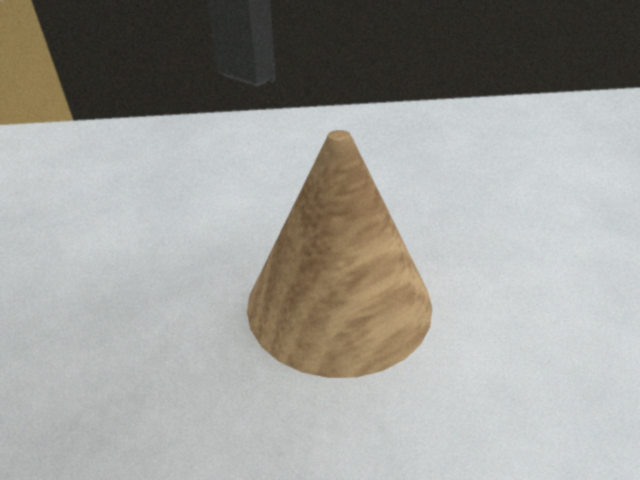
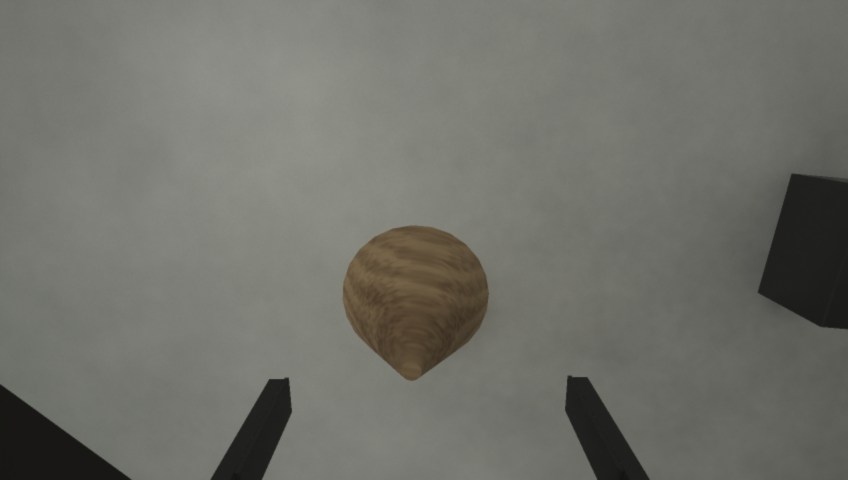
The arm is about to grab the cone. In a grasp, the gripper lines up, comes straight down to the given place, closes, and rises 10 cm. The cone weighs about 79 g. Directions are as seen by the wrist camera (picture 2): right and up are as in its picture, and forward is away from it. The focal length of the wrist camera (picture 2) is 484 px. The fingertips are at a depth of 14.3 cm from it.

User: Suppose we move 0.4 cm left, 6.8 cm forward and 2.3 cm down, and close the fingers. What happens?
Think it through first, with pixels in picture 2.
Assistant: Open fingertips: (323, 396) and (510, 395)
Their height above the table: 5.4 cm
Way in: clear.
Between the pads: nothing. They close 0.5 cm to the side of it.
Answer: The fingers miss it, and close on air.

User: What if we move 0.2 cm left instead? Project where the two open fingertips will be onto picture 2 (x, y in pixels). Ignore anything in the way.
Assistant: (282, 394) and (558, 392)

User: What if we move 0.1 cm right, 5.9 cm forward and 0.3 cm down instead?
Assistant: (331, 355) and (526, 354)

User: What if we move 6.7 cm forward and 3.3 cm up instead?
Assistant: (333, 268) and (520, 267)

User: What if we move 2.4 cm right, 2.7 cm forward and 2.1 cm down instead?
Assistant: (379, 429) and (610, 428)

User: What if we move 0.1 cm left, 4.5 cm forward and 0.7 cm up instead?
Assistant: (320, 340) and (528, 338)

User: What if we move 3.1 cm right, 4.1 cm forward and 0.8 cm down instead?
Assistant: (403, 382) and (617, 380)
